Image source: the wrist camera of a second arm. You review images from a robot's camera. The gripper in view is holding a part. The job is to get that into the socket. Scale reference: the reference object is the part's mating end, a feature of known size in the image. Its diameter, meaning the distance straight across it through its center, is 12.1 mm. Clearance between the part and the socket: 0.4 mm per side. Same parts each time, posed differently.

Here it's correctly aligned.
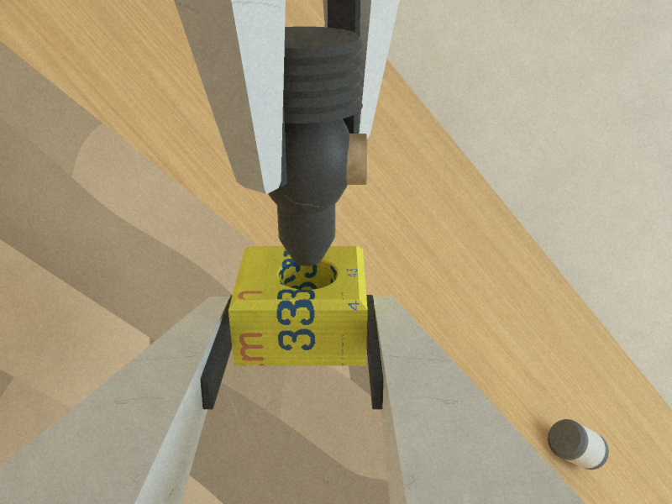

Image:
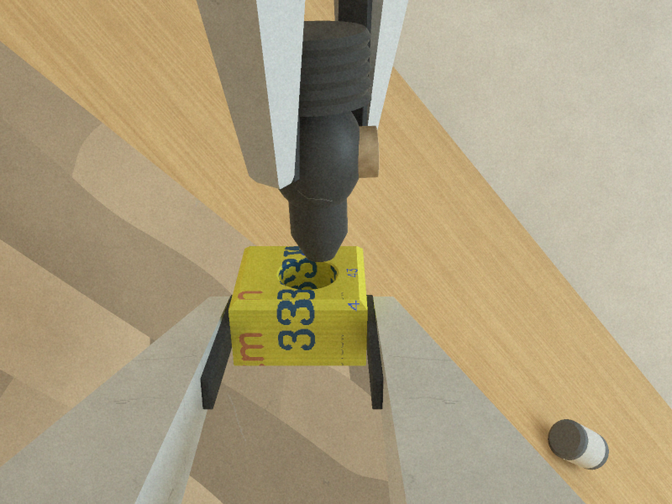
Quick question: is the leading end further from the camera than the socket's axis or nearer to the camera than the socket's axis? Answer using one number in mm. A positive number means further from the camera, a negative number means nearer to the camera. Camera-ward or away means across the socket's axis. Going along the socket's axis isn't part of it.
-0.6

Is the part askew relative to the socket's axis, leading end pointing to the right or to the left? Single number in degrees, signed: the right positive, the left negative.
2

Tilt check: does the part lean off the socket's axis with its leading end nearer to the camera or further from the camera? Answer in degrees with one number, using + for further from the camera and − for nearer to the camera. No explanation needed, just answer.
-1

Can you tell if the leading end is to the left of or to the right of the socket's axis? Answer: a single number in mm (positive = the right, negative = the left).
2.8
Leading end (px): (320, 254)
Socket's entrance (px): (307, 273)
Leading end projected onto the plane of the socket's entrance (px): (320, 274)
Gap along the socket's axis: 4.9 mm

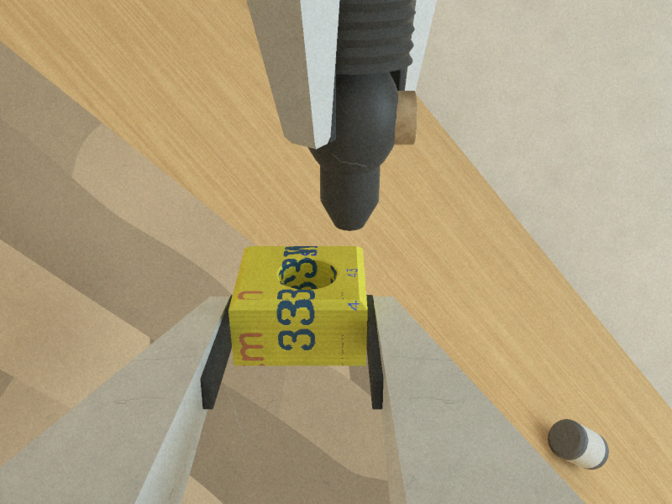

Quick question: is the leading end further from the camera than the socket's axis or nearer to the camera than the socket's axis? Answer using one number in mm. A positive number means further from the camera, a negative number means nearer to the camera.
-0.5

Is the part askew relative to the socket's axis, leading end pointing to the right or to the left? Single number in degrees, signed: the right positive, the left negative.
0

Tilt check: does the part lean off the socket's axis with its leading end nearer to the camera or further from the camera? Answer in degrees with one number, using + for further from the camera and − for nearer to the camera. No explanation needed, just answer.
0

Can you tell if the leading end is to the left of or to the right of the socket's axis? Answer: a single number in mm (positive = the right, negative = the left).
9.0
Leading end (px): (349, 223)
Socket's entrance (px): (307, 273)
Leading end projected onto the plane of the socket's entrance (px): (348, 273)
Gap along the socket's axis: 12.3 mm
